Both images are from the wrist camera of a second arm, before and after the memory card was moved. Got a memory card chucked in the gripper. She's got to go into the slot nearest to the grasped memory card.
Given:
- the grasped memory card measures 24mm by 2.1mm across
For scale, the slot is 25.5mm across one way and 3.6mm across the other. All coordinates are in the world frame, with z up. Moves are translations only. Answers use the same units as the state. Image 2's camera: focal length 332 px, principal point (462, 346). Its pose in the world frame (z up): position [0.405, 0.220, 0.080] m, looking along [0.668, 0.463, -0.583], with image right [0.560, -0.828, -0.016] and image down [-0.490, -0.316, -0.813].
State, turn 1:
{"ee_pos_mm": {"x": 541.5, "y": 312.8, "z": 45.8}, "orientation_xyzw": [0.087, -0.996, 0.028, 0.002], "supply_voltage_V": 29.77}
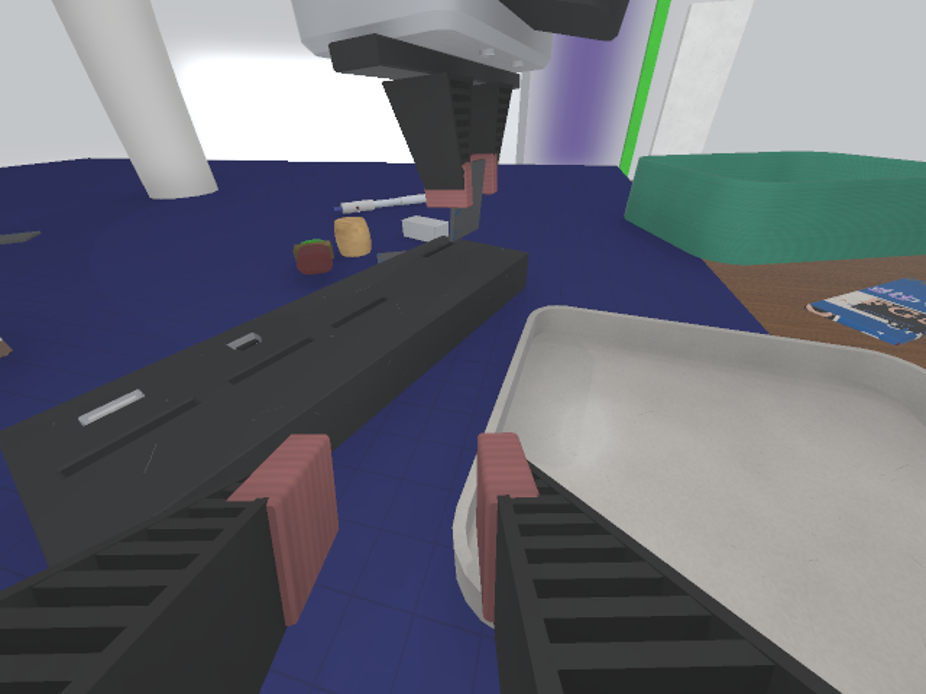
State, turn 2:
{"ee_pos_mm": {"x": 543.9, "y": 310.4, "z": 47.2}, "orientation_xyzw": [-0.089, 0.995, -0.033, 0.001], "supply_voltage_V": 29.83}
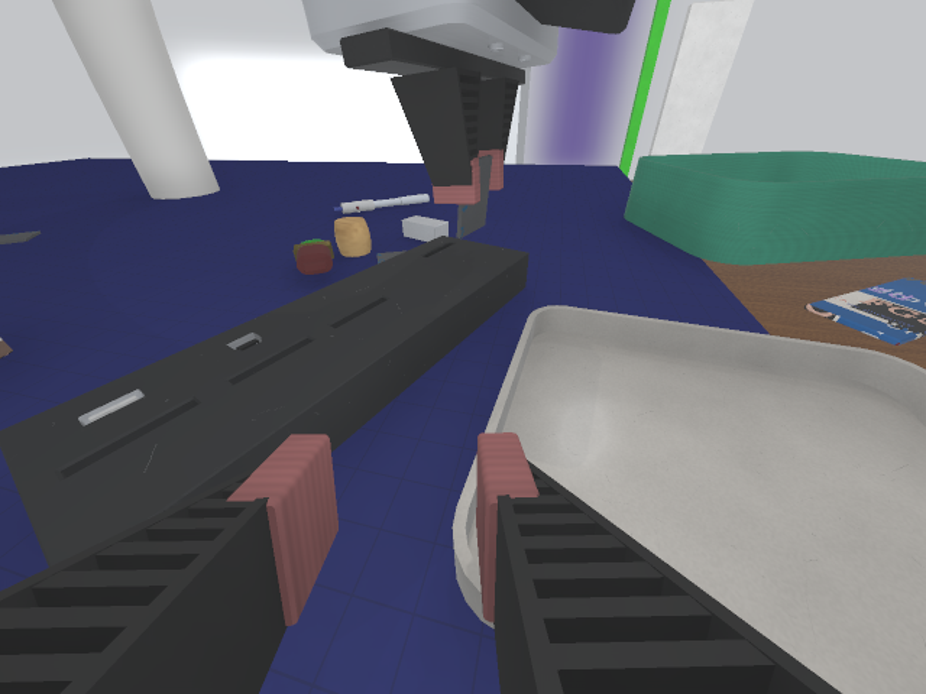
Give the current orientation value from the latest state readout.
[-0.089, 0.995, -0.033, 0.001]
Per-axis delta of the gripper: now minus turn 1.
{"x": 2.4, "y": -2.4, "z": 1.4}
